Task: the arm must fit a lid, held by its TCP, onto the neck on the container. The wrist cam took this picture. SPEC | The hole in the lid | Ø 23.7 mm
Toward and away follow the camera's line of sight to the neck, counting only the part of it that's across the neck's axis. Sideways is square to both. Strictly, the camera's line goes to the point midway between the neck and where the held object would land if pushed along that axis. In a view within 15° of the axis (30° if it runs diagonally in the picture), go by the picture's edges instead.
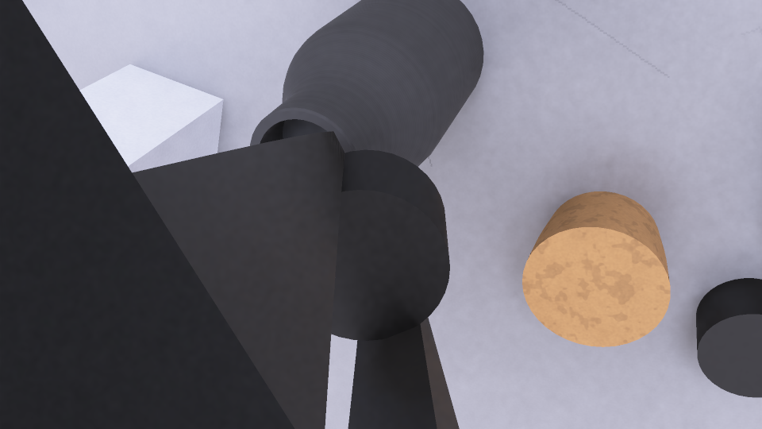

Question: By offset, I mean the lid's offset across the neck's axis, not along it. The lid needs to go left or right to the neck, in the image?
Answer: Left

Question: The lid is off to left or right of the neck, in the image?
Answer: Right

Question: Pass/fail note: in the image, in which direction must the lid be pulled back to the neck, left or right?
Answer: Left

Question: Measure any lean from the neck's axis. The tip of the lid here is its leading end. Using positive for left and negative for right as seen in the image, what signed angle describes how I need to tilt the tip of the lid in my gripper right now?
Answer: -11°

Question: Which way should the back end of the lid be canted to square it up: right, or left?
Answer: It should be canted left.

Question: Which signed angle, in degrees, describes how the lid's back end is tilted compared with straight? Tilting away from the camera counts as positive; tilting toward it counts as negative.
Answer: -14°
